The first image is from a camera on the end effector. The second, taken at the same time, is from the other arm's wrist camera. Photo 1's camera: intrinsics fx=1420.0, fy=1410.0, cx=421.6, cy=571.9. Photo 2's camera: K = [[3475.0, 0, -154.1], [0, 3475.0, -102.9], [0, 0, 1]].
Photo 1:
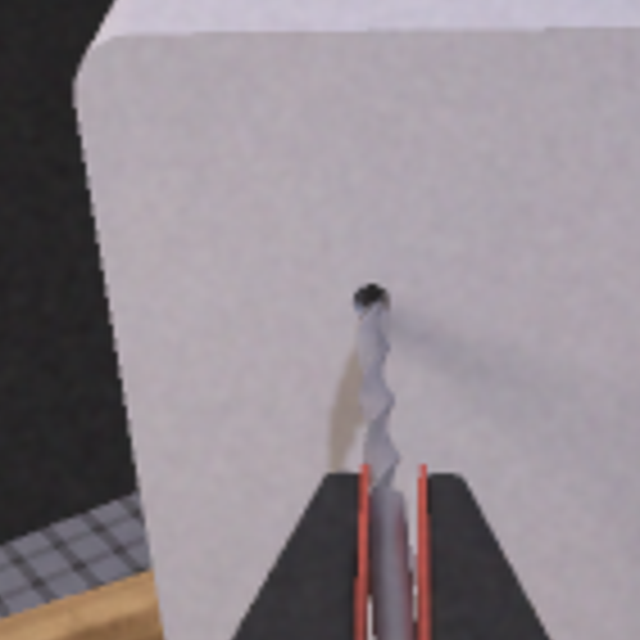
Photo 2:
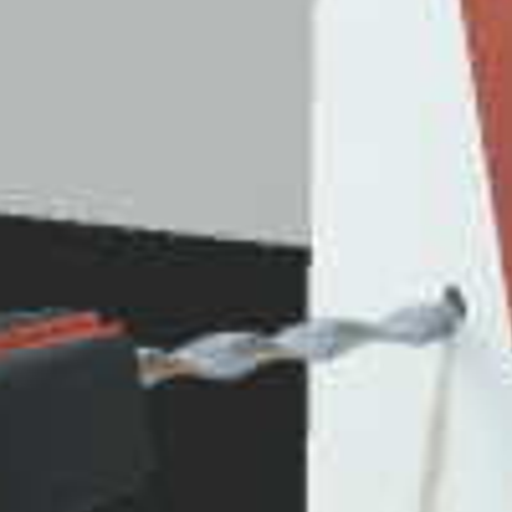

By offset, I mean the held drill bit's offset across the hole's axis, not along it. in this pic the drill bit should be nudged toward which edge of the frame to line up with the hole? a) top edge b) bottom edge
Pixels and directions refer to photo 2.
a
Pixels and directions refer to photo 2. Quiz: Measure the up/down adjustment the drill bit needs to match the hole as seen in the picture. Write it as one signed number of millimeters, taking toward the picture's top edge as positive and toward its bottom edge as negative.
+0.9 mm
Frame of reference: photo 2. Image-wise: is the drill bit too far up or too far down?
Too far down
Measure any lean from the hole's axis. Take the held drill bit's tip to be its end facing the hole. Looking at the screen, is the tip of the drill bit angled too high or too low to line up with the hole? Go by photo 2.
Too high
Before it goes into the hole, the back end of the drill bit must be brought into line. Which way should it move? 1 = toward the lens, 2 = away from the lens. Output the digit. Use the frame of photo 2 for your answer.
2
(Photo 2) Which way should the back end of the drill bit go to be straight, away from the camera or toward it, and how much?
Away from the camera, 3 degrees.
